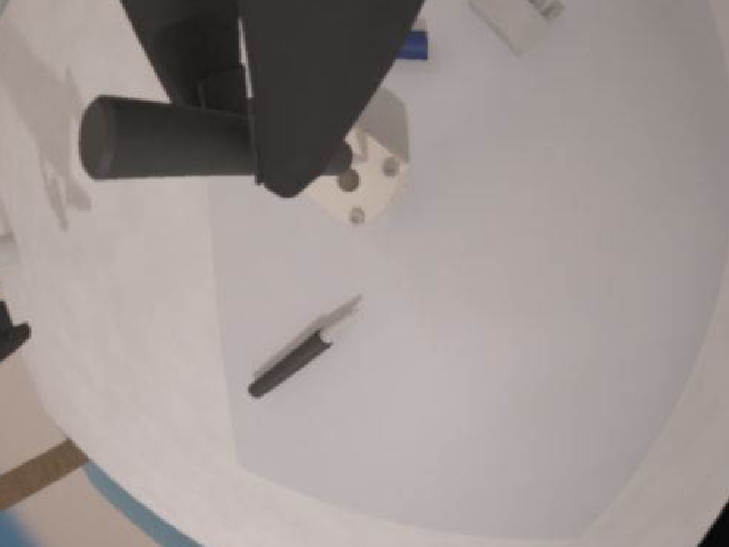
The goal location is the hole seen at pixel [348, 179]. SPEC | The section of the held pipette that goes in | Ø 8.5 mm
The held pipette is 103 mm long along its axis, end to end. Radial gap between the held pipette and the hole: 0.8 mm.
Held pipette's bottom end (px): (365, 160)
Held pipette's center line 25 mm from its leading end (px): (338, 157)
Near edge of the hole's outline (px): (360, 179)
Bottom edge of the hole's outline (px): (348, 192)
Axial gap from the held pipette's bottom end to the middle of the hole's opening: 0.2 mm
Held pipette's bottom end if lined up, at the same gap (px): (347, 179)
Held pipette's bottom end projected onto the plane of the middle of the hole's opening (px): (365, 160)
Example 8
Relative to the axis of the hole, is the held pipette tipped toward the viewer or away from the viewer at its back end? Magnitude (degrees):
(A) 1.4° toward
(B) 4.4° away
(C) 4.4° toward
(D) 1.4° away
B
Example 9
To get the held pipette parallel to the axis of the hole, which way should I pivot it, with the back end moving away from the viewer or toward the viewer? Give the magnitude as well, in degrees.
Toward, 4.4°
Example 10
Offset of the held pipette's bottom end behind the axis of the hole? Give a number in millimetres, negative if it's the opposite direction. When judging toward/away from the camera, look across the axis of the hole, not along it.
-7.6
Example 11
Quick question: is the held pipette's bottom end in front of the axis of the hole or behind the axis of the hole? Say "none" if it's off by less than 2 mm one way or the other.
In front
